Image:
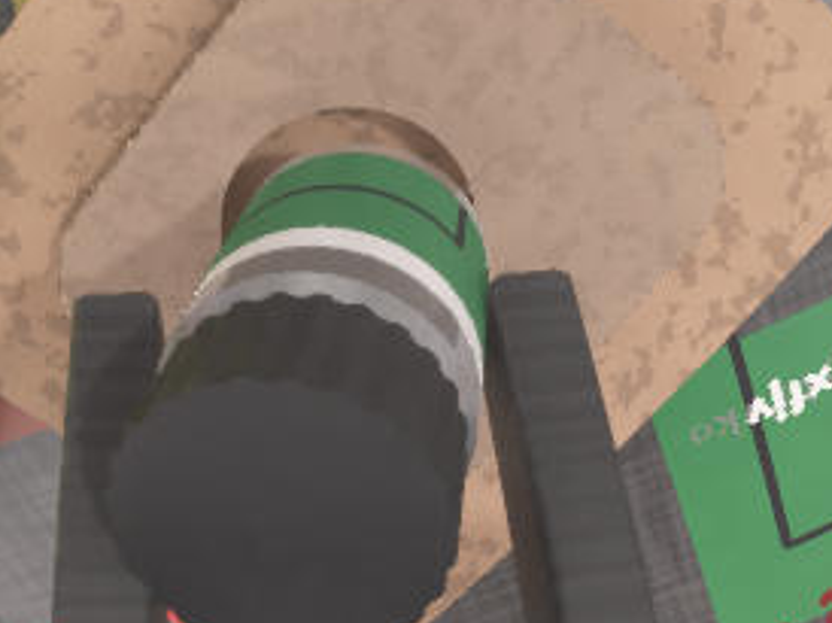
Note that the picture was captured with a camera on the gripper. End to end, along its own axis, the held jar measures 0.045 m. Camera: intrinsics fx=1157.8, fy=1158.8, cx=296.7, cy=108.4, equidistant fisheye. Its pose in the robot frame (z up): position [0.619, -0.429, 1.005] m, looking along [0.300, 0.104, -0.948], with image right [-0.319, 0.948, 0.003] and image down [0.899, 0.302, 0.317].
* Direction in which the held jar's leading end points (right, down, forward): [0.18, -0.29, 0.94]
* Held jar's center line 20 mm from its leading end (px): (334, 350)

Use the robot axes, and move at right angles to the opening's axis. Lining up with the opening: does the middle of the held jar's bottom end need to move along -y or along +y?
-y
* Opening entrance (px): (348, 228)

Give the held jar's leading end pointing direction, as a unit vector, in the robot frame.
[-0.04, 0.18, -0.98]
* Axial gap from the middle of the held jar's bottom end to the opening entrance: 8.6 mm

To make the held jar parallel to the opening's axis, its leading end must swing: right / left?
Left

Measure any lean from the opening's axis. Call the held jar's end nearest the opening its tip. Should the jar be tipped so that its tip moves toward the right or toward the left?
Its tip should move toward the left.

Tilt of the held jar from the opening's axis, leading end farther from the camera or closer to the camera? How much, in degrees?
3° farther

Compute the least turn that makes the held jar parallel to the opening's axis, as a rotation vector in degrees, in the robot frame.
[-10, -2, 0]
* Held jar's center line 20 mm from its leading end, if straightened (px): (377, 357)
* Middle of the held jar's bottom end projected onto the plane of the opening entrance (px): (359, 219)
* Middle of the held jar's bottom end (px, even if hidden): (364, 254)

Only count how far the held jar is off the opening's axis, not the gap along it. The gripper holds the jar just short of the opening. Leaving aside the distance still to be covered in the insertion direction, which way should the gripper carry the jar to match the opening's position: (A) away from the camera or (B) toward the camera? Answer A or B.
A

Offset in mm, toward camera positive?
0.9 mm

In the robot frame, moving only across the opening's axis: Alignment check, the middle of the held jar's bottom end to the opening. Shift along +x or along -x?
+x
